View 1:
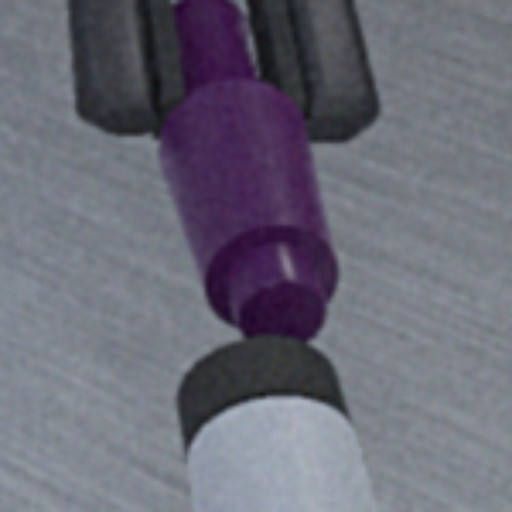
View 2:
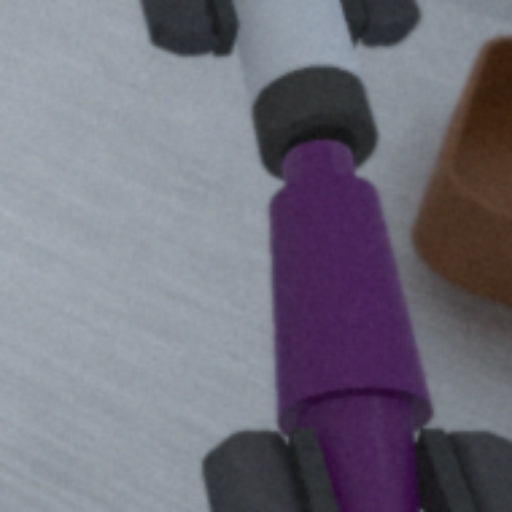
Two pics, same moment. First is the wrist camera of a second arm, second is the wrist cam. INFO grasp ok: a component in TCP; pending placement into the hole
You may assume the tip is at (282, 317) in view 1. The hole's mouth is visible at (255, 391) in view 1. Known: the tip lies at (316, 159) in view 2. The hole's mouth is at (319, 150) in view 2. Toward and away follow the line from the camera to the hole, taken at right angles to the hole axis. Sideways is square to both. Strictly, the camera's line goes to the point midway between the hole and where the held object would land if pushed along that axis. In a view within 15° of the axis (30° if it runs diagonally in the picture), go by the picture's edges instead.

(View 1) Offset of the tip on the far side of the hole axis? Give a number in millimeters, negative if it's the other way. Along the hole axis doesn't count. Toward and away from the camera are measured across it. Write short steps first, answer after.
View 1: tip at (282, 317), hole at (255, 391)
View 2: tip at (316, 159), hole at (319, 150)
Let g be the gap along the axis, d the offset away from view 1's camera, and s the offset to the right in view 1
s ≈ 3.0 mm
In view 1 it looks 4.8 mm out along the axis: 0.71 g - 0.71 d + 0.01 s = 4.8
In view 2 it looks 0.8 mm out along the axis: 0.76 g + 0.46 d - 0.45 s = 0.8
Solving: g = 4.3 mm, d = -2.4 mm
So: -2.4
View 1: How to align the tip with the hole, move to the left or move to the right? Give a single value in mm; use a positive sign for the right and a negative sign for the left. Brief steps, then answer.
Tip at (282, 317), hole at (255, 391)
Gap along the axis ≈ 4.3 mm
Pushed straight in, it lands at (292, 357)
Its miss has a component of 44.2 px to the right
Scale that way ≈ 14.7 px/mm
Offset = 44.2 / 14.7 = 3.0 mm
So: -3.0
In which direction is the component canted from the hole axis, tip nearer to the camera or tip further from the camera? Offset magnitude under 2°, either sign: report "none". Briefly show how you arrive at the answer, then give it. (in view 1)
Tip at (282, 317)
30 mm back along its center line: (226, 126)
If it were straight, that would be at (220, 90)
The difference has a component of 34.4 px further from the camera
At about 9.38 px/mm, that's 34.4 / 9.38 = 3.7 mm
Its rear end leans asin(3.7 / 30) = 7° that way, so its tip points nearer to the camera
So: Nearer
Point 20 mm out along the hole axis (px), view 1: (215, 221)
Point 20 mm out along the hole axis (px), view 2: (361, 317)
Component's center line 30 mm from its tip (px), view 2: (359, 459)
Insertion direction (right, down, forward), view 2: [0.00, -0.79, 0.61]
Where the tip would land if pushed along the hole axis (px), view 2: (308, 126)
